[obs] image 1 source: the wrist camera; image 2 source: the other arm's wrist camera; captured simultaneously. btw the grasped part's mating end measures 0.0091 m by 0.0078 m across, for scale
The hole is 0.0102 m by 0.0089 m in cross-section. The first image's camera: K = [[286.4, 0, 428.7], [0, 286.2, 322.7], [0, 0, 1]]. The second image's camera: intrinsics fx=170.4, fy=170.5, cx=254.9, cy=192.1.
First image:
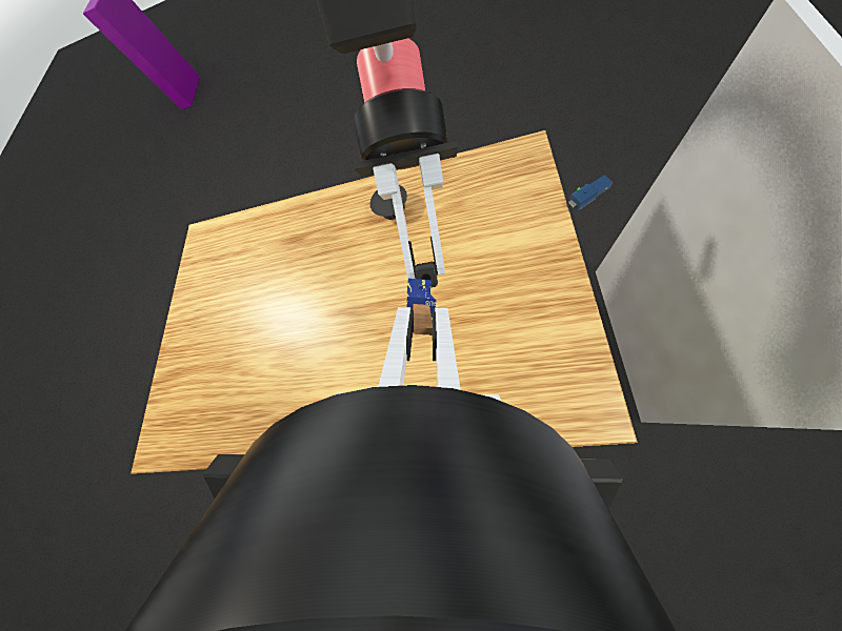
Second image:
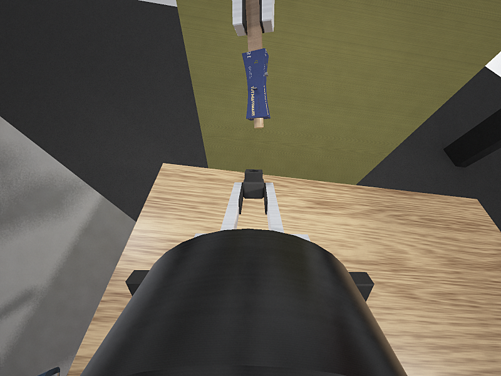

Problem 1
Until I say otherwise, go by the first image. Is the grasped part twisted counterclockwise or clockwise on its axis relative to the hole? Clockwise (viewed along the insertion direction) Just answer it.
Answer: clockwise

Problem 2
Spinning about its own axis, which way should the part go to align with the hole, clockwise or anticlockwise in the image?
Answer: It should go anticlockwise.

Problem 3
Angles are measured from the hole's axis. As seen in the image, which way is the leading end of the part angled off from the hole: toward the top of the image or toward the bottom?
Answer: top

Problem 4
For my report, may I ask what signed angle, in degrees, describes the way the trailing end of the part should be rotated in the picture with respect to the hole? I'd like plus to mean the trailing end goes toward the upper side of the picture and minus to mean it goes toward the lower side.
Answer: +2°

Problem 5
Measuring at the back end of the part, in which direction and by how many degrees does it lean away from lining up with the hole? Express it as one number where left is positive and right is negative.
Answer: -4°

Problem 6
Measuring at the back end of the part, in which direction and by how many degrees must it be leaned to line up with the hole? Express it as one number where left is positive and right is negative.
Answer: +4°

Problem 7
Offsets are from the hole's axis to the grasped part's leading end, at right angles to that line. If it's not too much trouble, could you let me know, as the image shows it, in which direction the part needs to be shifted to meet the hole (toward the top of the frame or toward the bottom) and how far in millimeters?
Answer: Toward the bottom of the frame, 3.5 mm

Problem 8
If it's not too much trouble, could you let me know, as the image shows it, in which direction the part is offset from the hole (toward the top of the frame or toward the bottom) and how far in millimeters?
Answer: Toward the top of the frame, 3.5 mm
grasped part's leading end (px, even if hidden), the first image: (418, 284)
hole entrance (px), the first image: (426, 278)
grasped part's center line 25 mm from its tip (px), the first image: (419, 294)
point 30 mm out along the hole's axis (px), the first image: (425, 286)
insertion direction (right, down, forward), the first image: [0.01, -0.37, 0.93]
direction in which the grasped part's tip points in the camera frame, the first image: [-0.06, -0.40, 0.91]
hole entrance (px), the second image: (253, 170)
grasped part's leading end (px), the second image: (258, 127)
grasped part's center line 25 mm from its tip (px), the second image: (257, 94)
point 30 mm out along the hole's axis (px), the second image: (253, 136)
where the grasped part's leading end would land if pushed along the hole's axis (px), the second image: (258, 171)
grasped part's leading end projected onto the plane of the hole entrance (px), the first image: (420, 274)

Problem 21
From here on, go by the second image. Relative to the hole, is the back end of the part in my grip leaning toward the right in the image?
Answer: No

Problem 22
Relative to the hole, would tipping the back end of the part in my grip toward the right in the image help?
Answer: Yes
